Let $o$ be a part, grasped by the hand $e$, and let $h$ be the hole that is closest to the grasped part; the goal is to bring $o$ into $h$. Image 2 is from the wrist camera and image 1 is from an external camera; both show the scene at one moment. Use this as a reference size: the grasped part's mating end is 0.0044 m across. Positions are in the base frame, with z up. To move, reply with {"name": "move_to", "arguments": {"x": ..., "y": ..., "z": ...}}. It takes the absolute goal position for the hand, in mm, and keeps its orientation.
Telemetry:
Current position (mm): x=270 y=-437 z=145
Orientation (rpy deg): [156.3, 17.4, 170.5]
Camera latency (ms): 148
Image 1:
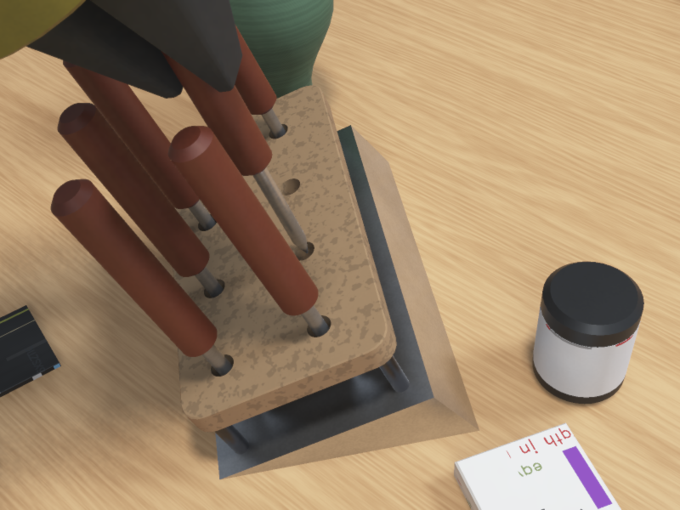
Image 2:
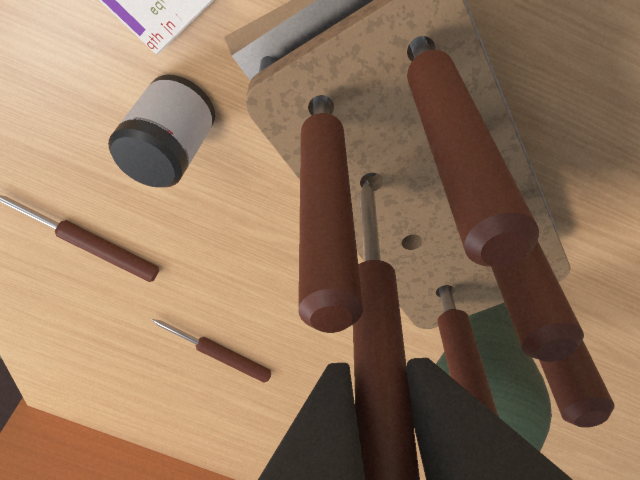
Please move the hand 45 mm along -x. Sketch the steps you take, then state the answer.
Now at x=270 y=-437 z=145
Move by x=-45 y=0 z=0
x: 270 - 45 = 225
y: -437 + 0 = -437
z: 145 + 0 = 145
Answer: {"name": "move_to", "arguments": {"x": 225, "y": -437, "z": 145}}
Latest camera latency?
148 ms
